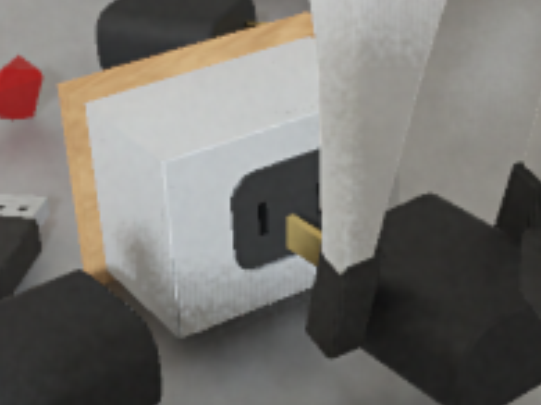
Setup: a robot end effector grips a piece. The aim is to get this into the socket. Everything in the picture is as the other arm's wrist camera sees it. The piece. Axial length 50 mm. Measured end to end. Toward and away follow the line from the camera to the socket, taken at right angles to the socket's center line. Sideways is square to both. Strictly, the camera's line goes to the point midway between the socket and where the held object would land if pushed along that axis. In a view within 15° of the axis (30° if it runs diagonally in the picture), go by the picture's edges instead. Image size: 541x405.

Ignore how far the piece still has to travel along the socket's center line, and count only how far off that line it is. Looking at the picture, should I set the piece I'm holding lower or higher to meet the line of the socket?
lower

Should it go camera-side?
No.

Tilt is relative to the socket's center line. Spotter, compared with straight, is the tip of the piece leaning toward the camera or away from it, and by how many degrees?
Toward the camera, 6°
